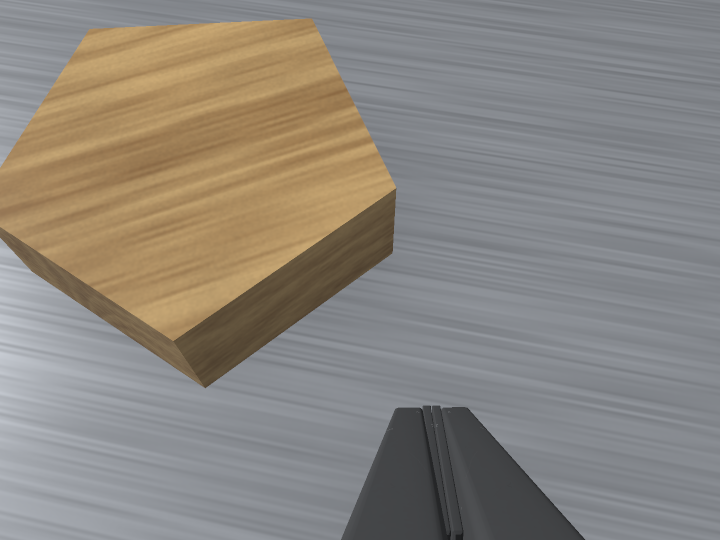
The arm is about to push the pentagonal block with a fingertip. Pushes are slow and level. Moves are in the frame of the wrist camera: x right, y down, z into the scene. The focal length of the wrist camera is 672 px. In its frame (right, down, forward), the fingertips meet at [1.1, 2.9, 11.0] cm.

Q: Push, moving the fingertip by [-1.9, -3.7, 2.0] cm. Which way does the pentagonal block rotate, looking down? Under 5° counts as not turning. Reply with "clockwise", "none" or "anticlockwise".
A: anticlockwise

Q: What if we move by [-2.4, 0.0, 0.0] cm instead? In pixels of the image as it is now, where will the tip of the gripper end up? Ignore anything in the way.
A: [281, 444]
